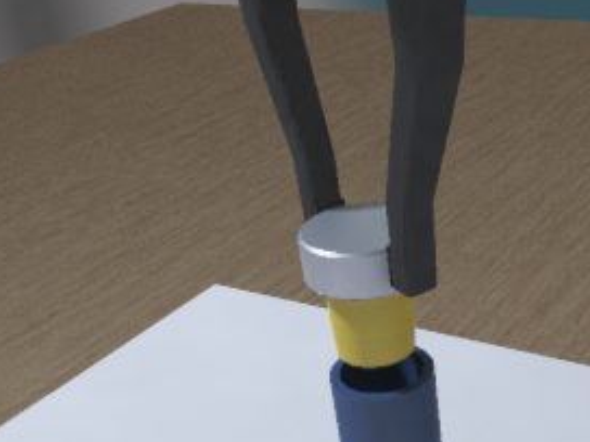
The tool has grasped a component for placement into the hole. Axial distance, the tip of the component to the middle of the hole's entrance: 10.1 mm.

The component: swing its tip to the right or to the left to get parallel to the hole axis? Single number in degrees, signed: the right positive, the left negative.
0

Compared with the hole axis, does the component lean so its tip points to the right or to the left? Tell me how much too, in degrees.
0°

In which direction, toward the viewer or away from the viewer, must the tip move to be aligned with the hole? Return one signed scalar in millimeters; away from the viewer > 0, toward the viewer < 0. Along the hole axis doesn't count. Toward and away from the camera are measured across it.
0.8
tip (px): (376, 345)
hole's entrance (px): (381, 369)
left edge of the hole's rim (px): (339, 375)
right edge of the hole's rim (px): (424, 363)
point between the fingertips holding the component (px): (368, 260)
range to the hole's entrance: 33.8 cm
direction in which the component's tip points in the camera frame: [0.07, 0.86, 0.51]
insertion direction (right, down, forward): [0.08, 0.86, 0.51]
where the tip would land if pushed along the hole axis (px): (379, 370)
